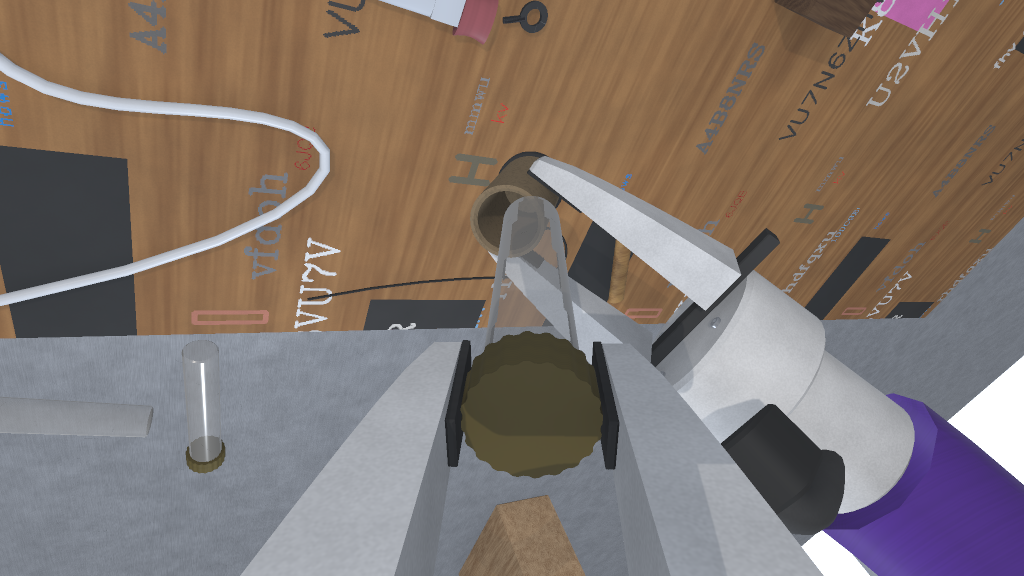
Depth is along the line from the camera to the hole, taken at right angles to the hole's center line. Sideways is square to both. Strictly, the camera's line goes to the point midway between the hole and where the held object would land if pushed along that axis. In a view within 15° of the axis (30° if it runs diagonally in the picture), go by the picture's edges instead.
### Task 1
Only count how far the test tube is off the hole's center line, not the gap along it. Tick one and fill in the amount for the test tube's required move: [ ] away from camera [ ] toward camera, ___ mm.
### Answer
Away from camera, 7 mm
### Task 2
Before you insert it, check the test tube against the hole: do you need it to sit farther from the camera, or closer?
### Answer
Farther
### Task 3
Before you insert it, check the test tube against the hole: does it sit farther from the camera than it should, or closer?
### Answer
Closer
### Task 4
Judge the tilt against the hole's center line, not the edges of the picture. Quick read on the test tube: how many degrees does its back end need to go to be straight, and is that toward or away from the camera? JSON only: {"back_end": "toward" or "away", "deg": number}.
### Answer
{"back_end": "away", "deg": 5}
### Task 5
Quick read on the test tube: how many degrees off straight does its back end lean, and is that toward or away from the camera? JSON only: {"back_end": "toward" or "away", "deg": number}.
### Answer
{"back_end": "toward", "deg": 5}
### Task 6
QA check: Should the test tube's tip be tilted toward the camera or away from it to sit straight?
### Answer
The tip should be tilted 5° toward the camera.
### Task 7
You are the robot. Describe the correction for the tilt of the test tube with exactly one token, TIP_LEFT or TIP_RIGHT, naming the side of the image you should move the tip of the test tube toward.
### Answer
TIP_RIGHT
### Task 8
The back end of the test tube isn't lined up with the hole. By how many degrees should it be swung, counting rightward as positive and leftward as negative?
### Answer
-8°
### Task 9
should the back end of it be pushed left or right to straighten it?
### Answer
left
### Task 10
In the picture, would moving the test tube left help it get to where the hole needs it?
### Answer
Yes
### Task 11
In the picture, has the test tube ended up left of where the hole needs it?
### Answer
No
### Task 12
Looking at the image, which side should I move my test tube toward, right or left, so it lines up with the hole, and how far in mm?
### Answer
Left, 9 mm
